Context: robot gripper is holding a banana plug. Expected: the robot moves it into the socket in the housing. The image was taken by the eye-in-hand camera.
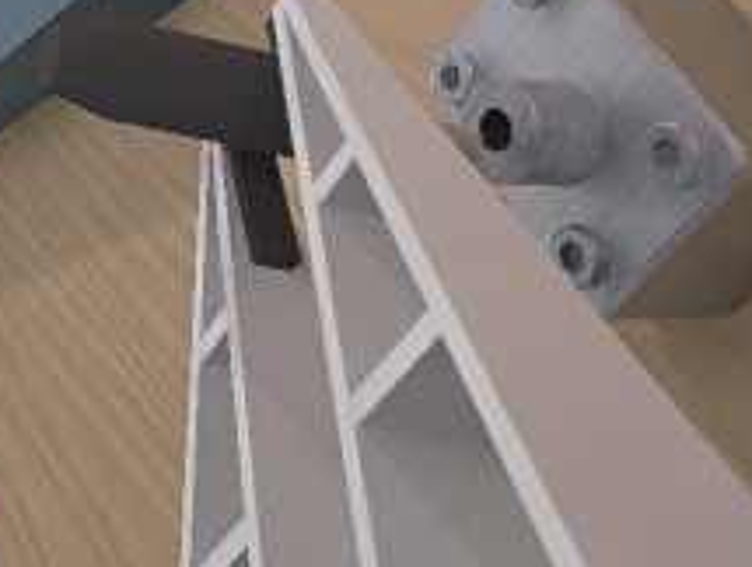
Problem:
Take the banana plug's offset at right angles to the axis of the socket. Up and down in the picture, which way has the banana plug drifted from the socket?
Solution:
Down

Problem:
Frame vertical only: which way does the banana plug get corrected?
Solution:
Toward the top

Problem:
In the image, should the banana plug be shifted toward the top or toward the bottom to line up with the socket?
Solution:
Toward the top

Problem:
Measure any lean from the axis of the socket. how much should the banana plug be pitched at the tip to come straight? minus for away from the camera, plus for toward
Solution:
-10°

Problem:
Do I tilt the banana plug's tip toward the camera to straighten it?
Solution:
No.

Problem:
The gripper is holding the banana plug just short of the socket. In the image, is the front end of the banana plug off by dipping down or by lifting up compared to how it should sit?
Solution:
down
